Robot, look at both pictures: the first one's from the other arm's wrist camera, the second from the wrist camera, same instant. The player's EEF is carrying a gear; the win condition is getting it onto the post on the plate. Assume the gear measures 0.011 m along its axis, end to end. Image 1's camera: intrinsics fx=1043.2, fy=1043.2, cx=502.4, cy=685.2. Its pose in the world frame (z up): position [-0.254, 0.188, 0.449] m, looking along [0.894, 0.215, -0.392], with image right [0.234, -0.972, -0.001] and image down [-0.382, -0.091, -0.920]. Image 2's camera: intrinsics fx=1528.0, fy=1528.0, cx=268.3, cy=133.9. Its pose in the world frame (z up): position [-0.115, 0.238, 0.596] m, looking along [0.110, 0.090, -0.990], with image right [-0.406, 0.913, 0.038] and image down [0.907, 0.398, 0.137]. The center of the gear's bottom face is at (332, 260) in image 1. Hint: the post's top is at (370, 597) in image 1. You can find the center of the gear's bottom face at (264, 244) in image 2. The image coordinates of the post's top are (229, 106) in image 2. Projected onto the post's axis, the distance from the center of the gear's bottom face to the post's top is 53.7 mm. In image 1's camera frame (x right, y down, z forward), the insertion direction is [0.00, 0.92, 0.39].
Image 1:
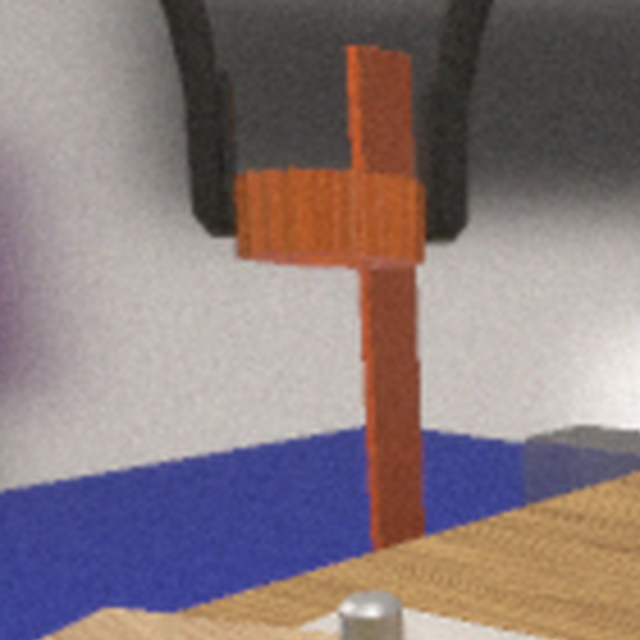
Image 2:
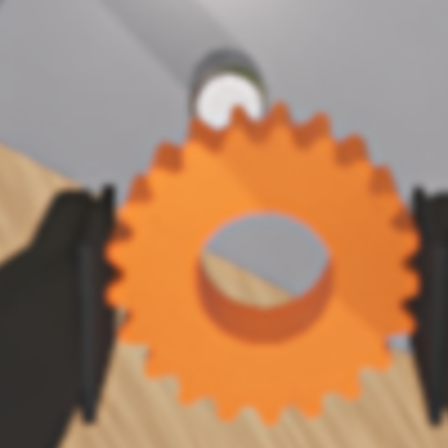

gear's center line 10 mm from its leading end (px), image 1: (330, 191)
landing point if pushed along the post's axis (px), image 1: (351, 585)

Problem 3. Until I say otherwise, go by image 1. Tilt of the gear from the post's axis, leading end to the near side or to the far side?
near side

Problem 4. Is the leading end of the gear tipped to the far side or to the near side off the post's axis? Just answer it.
near side

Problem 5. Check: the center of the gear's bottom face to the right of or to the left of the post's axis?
left

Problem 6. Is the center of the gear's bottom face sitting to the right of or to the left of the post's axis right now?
left
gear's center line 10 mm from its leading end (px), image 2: (264, 276)
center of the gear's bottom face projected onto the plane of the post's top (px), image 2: (250, 161)
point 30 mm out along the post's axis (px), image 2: (232, 137)

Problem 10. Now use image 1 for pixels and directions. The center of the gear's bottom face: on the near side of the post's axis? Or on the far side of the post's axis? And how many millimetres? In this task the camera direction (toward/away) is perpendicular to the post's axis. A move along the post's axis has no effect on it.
far side, 7.4 mm

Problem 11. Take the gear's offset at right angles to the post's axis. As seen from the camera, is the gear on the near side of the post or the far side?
far
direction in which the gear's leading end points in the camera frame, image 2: [0.00, -0.23, 0.97]
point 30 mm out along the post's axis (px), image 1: (361, 420)
